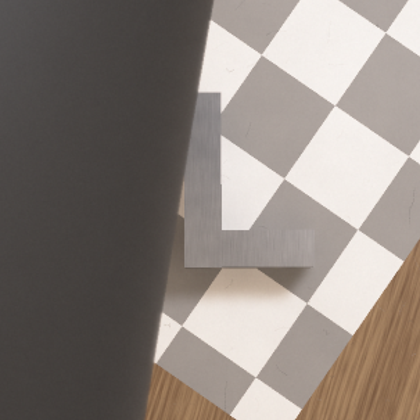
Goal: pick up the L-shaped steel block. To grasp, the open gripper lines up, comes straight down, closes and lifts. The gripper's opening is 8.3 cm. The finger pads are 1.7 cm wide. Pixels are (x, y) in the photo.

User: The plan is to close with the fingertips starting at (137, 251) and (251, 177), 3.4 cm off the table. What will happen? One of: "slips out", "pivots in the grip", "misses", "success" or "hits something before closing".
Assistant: misses
